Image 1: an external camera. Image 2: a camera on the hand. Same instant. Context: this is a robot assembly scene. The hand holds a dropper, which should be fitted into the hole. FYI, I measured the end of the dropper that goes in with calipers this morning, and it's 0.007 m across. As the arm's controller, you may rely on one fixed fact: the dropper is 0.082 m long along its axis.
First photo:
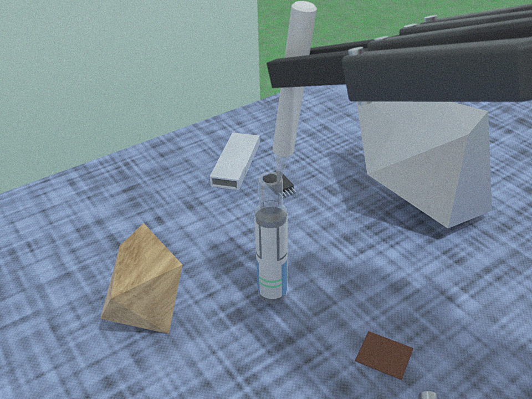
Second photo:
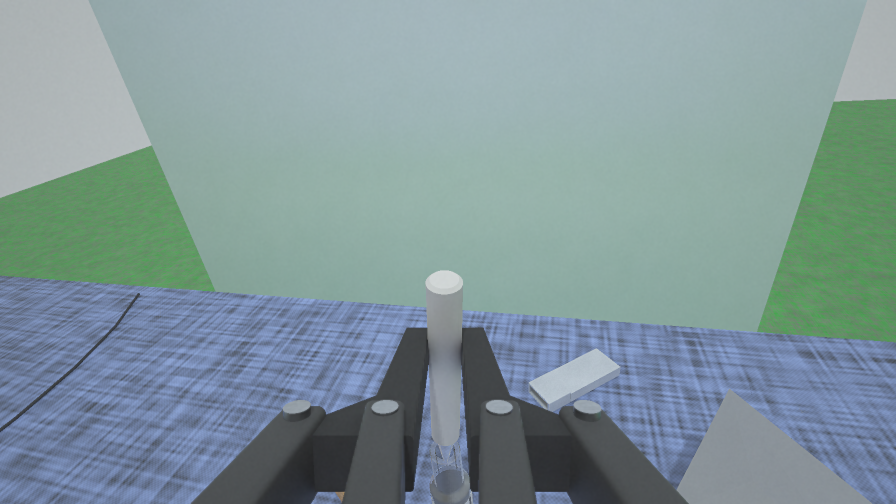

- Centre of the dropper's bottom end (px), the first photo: (278, 181)
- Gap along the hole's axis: 0.2 mm
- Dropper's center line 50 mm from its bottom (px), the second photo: (445, 366)
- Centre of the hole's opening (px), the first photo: (270, 178)
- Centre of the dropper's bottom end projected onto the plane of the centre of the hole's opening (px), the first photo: (278, 181)
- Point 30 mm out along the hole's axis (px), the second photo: (435, 392)
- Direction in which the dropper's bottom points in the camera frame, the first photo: [-0.10, 0.78, 0.62]

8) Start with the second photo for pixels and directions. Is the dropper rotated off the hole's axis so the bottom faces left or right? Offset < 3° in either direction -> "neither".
Left
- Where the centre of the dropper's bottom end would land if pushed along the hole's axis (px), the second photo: (445, 461)

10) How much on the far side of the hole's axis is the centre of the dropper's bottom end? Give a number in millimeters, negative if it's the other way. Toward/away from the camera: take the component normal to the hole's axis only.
-4.7

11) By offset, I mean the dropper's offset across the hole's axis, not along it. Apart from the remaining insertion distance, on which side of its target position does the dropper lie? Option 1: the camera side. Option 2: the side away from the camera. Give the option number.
1

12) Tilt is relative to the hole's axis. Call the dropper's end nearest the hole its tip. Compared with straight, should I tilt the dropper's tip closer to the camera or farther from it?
Closer to the camera.

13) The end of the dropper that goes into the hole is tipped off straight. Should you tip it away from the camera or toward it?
toward
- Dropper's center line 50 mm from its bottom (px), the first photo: (293, 83)
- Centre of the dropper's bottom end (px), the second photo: (445, 461)
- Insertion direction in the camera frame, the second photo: [0.09, 0.87, 0.49]
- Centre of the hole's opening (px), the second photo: (444, 449)
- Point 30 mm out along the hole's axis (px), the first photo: (269, 122)
